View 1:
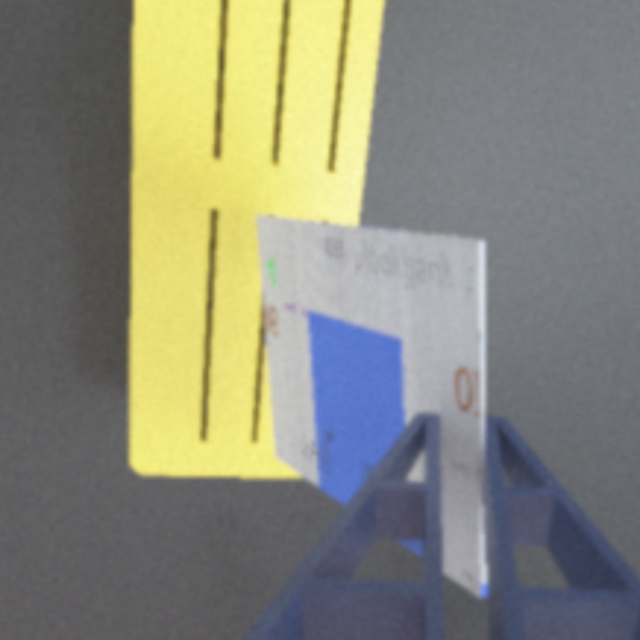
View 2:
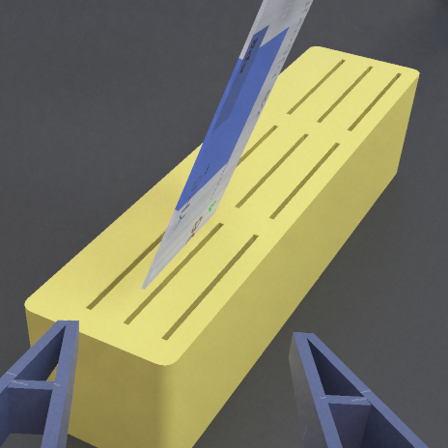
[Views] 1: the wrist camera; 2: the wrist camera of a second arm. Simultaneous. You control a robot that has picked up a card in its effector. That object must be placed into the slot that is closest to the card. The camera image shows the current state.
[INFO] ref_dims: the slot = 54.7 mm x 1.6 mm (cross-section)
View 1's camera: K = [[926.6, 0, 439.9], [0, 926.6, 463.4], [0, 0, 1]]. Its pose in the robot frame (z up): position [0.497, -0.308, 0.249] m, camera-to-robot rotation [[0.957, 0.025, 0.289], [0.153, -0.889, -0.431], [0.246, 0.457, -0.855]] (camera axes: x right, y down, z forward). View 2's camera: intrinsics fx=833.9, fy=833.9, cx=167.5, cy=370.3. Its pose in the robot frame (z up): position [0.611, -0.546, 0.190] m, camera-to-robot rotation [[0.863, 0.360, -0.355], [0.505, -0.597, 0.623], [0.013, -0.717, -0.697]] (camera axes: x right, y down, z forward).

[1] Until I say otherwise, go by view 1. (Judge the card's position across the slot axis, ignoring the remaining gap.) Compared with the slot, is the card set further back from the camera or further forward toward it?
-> Further forward

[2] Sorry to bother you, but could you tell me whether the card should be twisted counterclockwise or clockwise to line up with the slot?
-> Clockwise

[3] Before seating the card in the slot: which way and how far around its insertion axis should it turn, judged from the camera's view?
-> clockwise 6.3°

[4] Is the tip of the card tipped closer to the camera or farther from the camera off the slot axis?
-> farther

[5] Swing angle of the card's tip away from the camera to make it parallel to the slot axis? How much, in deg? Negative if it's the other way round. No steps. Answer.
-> -6.9
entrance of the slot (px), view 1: (262, 335)
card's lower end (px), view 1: (267, 340)
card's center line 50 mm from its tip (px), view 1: (370, 383)
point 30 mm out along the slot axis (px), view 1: (274, 386)
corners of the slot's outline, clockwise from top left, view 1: (267, 217), (274, 218), (257, 440), (250, 440)
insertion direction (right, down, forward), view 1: [-0.25, -0.46, 0.85]
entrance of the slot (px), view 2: (176, 269)
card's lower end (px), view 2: (181, 247)
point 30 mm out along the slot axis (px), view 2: (179, 177)
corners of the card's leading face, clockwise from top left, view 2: (210, 213), (213, 215), (146, 288), (143, 286)
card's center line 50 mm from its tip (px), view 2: (253, 84)
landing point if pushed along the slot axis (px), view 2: (180, 267)
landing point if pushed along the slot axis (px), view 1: (264, 330)
